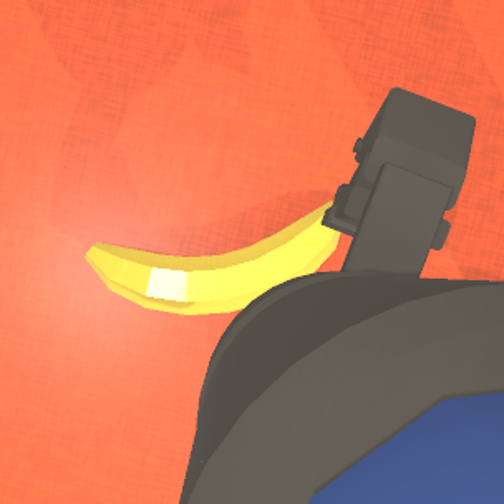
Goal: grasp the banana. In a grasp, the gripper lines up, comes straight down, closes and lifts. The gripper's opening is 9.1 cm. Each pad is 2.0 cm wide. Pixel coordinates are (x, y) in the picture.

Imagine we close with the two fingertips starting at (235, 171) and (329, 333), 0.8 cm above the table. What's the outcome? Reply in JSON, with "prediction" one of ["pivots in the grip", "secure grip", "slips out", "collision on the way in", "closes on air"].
{"prediction": "secure grip"}
